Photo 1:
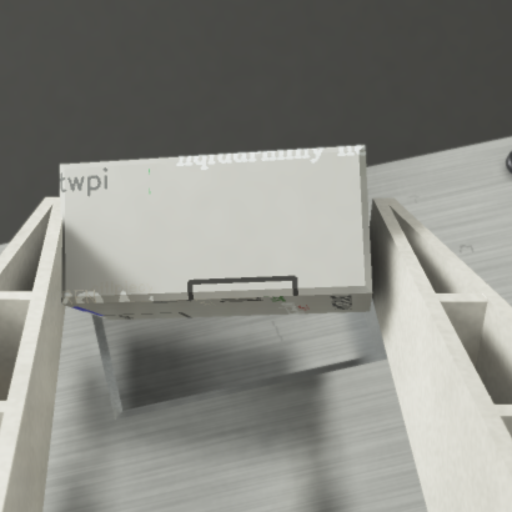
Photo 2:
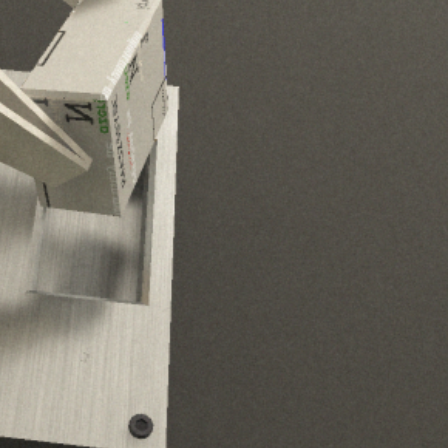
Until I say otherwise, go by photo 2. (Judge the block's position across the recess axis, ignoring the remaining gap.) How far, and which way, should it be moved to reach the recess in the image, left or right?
1 mm left

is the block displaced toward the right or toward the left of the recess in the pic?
toward the right

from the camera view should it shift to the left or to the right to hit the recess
to the left

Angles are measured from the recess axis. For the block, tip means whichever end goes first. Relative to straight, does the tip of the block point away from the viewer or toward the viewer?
toward

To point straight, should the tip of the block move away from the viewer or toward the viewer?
away

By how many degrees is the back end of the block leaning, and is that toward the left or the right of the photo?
12.0°, toward the left.

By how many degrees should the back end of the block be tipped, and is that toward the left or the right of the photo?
12.0°, toward the right.

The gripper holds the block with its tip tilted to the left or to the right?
The tip is tilted to the right.

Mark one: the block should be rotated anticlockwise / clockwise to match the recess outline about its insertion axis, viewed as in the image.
anticlockwise

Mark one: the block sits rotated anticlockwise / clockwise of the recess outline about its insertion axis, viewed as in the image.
clockwise

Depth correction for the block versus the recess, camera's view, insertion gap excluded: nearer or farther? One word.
nearer

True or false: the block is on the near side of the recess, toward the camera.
False

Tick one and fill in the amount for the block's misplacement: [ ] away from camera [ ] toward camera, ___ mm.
Away from camera, 2 mm
